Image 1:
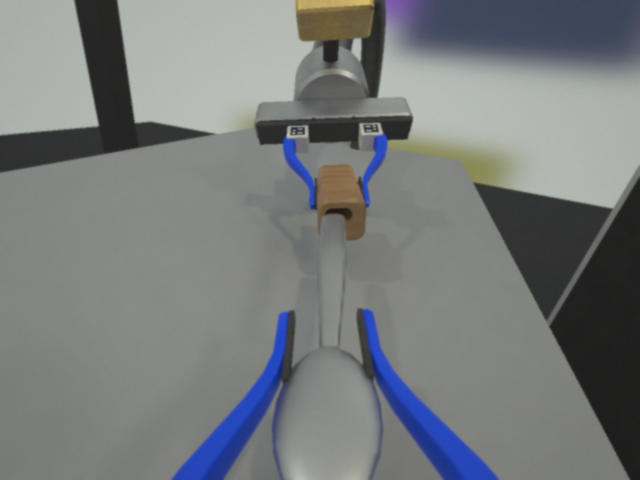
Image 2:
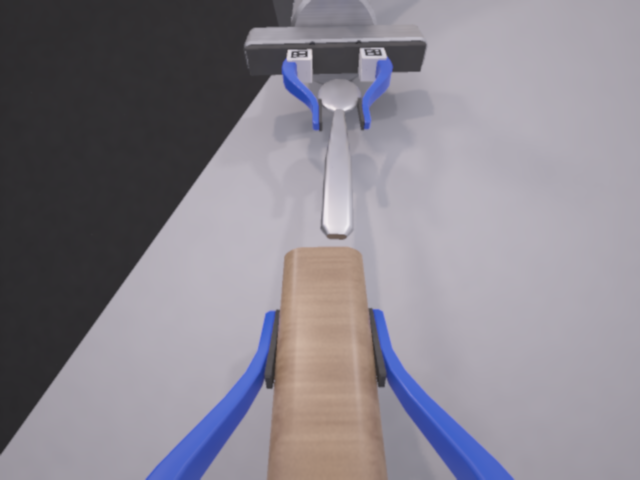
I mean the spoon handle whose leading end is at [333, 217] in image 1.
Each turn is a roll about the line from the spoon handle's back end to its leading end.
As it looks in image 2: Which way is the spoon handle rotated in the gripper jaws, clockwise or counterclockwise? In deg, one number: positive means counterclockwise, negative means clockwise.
-1
